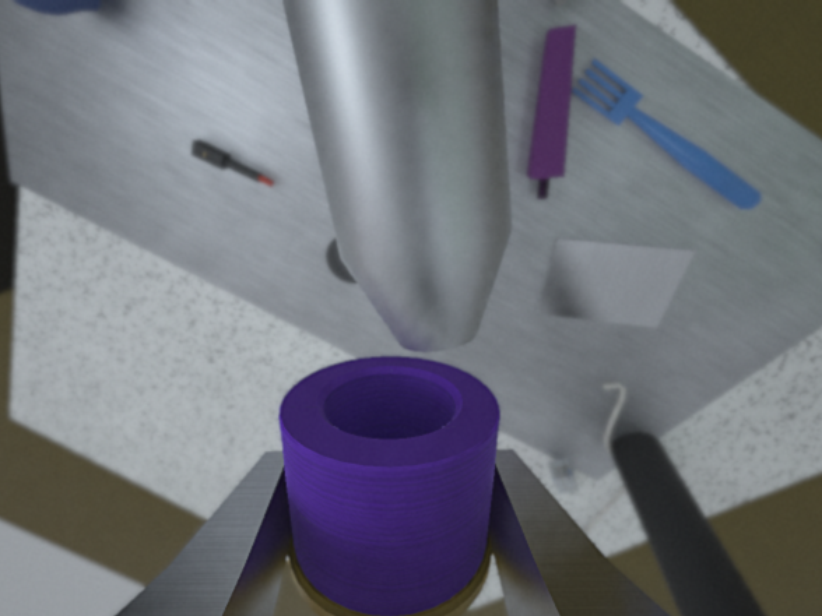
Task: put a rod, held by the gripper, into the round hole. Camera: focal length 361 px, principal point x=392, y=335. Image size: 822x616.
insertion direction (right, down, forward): [0.00, 0.94, 0.33]
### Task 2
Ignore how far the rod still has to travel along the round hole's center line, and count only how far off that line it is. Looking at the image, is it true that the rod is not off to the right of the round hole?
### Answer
No
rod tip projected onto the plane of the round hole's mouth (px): x=433, y=431
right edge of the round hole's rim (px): x=455, y=397
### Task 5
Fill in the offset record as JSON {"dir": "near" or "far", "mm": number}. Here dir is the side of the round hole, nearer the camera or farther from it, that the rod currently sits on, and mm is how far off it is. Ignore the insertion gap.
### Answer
{"dir": "near", "mm": 11.5}
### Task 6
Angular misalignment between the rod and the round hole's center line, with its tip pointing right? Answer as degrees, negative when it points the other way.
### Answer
10
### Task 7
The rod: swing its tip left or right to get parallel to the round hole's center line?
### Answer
left
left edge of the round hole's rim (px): x=324, y=394
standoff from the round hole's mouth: 16.8 mm
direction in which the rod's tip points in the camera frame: [0.18, 0.93, 0.33]
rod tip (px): x=437, y=335
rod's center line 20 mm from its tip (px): x=417, y=196
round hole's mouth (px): x=389, y=395
